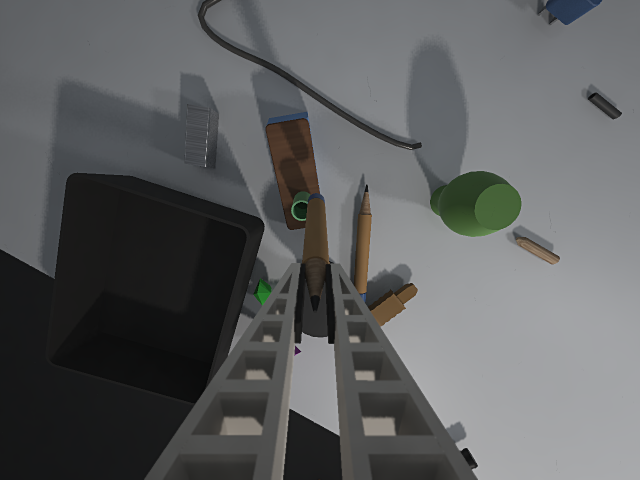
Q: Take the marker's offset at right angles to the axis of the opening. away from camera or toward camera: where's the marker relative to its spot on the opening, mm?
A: toward camera, 9.3 mm
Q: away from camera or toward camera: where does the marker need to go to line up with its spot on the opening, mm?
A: away from camera, 9.3 mm
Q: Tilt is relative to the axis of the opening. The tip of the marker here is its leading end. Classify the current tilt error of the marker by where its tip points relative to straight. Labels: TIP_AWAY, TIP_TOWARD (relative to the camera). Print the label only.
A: TIP_TOWARD
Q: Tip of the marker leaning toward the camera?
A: Yes
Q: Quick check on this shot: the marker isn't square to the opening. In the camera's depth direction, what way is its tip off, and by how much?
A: Toward the camera, 5°
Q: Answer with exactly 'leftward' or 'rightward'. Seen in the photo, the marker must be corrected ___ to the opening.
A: leftward
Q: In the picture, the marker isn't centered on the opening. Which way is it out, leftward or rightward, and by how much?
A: Rightward, 10.9 mm
